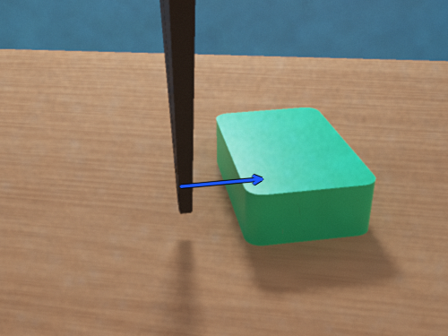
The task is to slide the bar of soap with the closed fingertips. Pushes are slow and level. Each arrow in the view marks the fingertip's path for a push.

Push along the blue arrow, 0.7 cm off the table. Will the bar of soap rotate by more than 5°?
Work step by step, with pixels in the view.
The push goes from (181, 186) to (261, 179).
In the view, it goes mostly right.
The center of mass is at (285, 168). Projected to the push's height, it's at (285, 177).
The push's line passes through the center of mass.
Pushing right, through the center of mass, slides it with almost no turn.
Answer: No
